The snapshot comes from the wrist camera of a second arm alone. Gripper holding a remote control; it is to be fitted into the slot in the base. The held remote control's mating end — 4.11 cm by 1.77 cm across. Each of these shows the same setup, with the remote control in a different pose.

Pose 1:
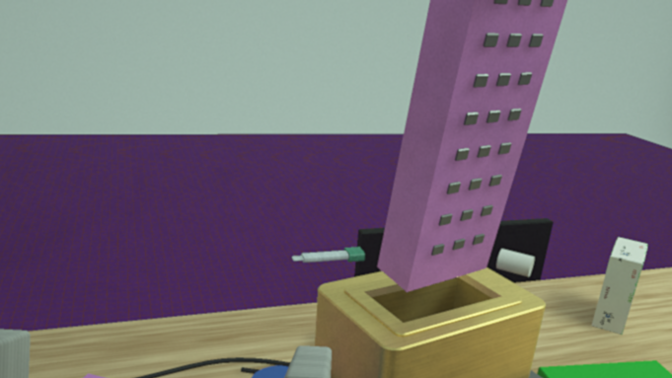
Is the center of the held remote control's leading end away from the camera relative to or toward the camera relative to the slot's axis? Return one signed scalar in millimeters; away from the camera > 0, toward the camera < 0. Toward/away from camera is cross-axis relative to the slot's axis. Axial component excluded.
-1.7
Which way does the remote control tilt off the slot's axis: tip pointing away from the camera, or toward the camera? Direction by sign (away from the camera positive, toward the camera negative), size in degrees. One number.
6
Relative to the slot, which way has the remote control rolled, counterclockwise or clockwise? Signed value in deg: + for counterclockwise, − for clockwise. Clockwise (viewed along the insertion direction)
4
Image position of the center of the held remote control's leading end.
(432, 270)
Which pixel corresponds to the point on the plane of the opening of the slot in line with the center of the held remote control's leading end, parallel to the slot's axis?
(428, 295)
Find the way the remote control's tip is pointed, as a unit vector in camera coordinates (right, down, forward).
[-0.15, 0.85, 0.50]
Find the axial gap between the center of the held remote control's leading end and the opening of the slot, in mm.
10.7 mm

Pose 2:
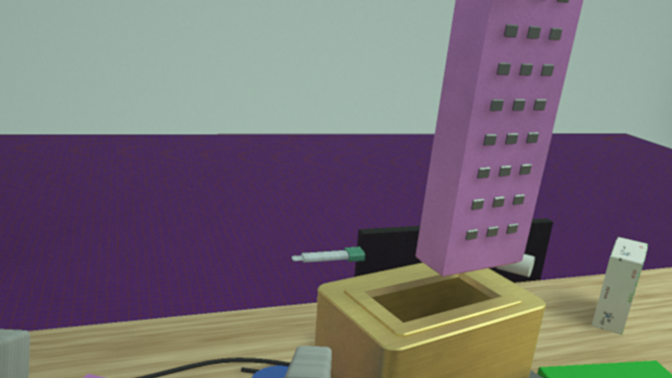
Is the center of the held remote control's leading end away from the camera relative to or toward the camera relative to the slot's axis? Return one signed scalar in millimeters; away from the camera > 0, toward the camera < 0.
12.5
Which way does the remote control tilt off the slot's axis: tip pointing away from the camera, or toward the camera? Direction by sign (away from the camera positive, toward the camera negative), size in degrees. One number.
0
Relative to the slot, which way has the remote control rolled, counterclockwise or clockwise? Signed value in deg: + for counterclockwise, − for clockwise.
-2
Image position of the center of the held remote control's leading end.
(469, 261)
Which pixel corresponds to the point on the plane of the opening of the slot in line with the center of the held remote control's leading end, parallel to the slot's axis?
(465, 285)
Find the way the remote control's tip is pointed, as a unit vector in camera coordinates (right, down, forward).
[-0.10, 0.91, 0.41]
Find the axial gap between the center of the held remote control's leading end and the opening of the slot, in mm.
10.6 mm
